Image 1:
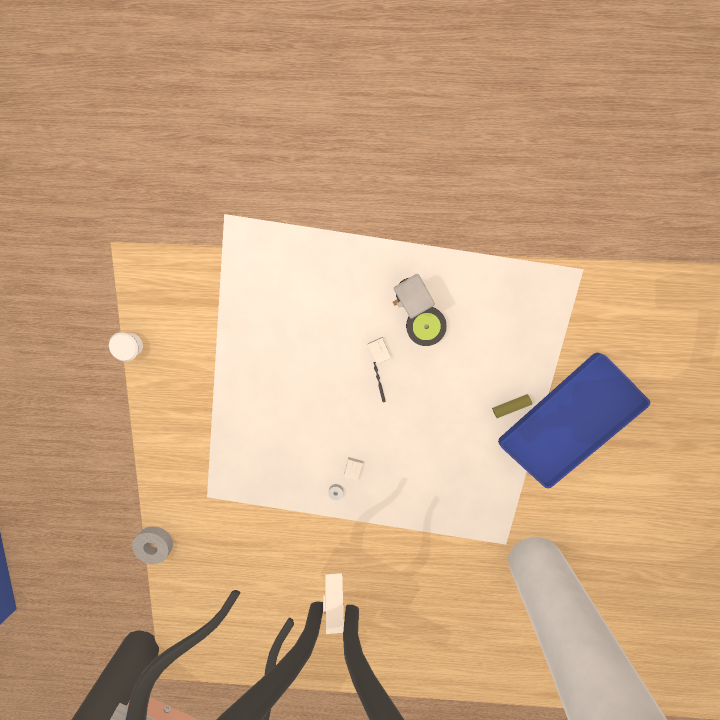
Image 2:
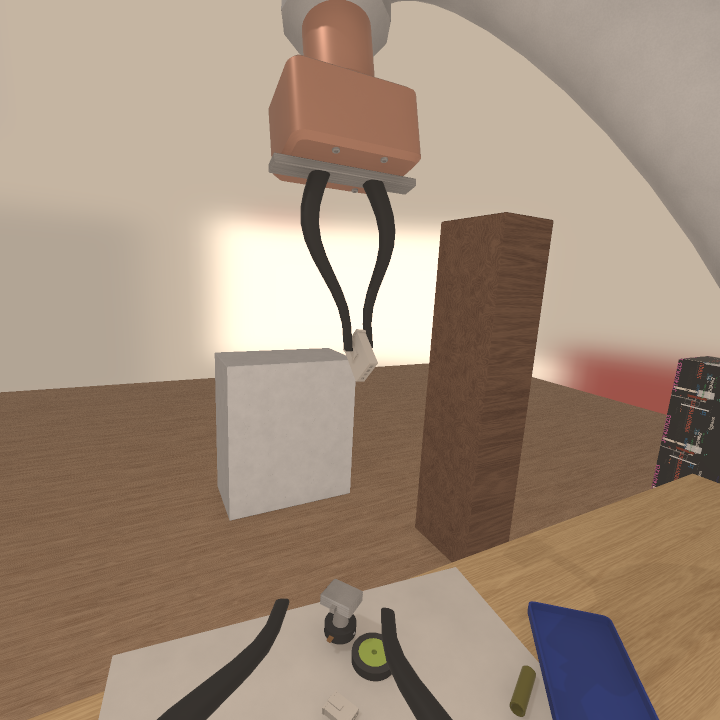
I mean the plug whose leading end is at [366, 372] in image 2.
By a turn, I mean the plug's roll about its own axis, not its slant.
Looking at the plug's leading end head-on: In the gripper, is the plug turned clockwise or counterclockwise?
Clockwise
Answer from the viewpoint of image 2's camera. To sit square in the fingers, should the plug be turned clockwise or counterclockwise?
Counterclockwise
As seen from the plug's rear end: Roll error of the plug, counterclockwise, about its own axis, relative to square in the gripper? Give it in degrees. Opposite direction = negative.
8.1
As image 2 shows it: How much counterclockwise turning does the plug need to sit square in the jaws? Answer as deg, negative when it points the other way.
8.1
